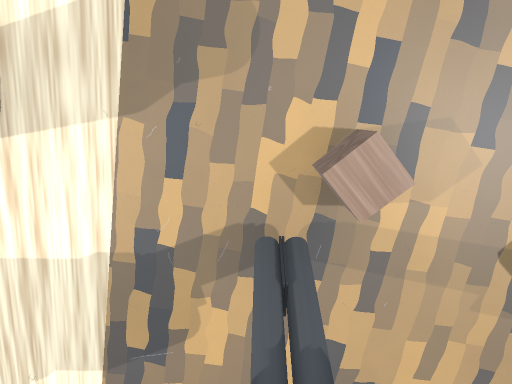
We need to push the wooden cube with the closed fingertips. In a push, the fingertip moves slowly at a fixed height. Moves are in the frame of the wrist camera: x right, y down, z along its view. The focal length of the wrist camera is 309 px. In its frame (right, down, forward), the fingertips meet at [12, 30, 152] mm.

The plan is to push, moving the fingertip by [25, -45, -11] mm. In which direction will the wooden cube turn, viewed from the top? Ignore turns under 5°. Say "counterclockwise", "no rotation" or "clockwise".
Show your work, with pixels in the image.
The push goes from [280, 252] to [337, 158].
In the image, it goes mostly up.
The center of mass is at [359, 173].
The push's line passes left of the center of mass.
Pushing up, left of the center of mass, turns it clockwise.
Answer: clockwise

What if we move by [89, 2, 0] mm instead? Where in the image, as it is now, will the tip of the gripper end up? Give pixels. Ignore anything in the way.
[462, 255]

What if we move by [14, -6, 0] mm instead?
[309, 240]

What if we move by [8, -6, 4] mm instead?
[295, 239]

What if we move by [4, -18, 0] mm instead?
[289, 215]
